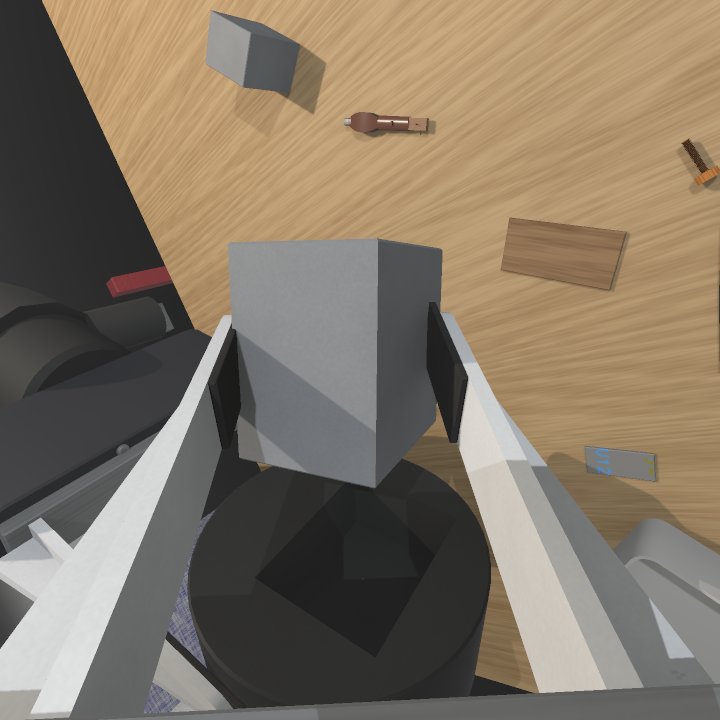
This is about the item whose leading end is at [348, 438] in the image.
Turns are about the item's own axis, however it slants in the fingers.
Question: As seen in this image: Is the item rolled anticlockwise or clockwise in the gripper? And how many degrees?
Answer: 27.7 degrees clockwise
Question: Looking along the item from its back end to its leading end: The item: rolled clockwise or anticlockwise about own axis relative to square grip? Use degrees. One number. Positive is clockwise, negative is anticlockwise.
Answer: +27.7
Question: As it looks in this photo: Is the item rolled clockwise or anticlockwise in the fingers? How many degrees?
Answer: 27.7 degrees clockwise
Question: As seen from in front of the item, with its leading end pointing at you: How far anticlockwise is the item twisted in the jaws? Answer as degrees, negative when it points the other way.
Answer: +27.7
